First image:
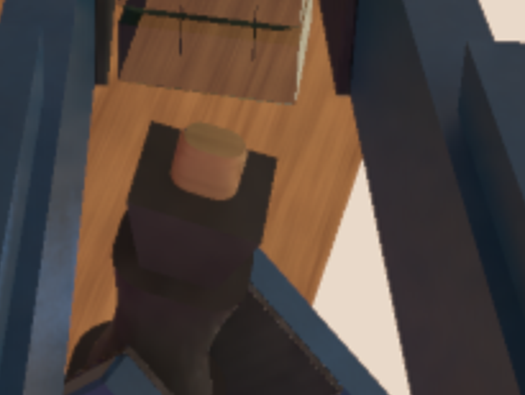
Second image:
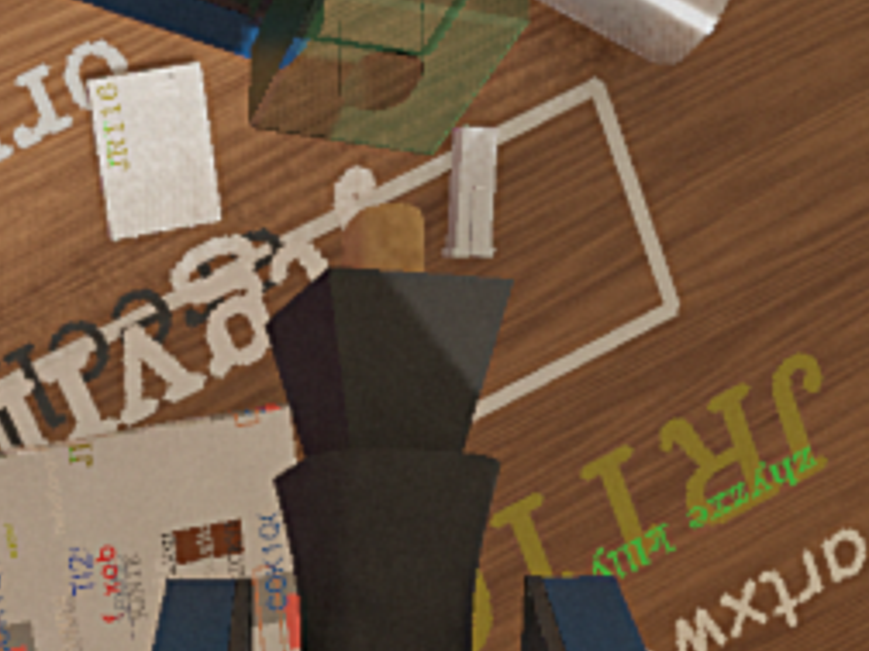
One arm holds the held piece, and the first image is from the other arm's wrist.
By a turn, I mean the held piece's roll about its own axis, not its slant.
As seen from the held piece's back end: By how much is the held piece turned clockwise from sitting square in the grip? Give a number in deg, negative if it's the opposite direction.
18
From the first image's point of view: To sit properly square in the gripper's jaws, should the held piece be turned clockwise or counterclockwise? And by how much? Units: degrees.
18 deg clockwise
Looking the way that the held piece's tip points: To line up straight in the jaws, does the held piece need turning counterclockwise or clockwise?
counterclockwise
